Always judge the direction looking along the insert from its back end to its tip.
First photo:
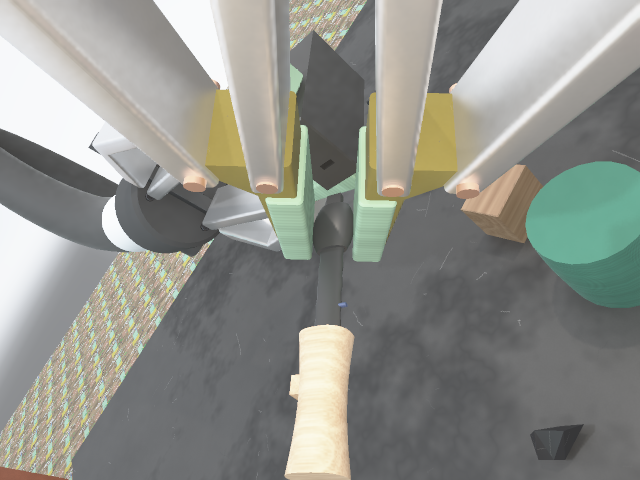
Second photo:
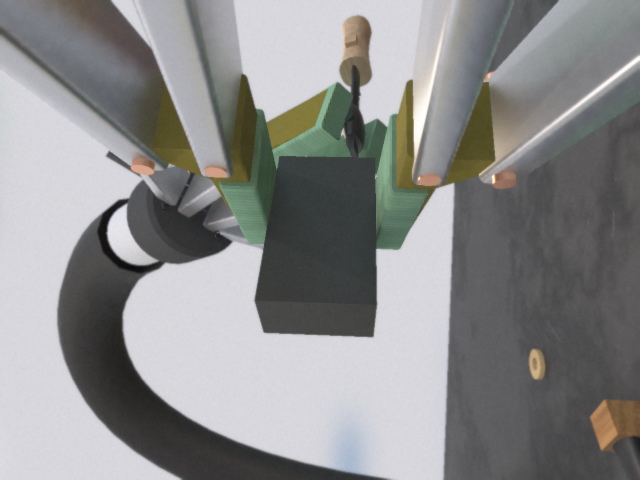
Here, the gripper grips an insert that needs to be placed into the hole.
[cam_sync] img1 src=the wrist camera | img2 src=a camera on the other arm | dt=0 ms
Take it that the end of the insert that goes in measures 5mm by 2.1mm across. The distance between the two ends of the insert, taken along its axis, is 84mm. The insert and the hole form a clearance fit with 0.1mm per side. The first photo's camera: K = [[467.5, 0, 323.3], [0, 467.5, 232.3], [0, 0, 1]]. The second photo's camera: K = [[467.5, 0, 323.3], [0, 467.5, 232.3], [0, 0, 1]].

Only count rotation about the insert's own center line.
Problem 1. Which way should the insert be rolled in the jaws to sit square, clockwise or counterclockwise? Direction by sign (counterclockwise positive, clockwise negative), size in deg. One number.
-25
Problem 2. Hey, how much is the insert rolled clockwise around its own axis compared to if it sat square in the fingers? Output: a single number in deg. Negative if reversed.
-25
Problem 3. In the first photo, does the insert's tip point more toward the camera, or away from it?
Away
